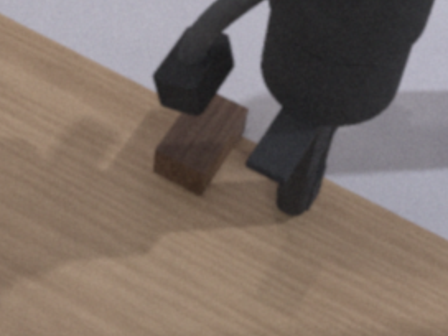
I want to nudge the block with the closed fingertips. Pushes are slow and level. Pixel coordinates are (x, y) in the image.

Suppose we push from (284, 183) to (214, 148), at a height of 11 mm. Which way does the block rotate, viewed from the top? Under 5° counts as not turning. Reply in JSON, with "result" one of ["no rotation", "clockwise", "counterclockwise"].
{"result": "no rotation"}
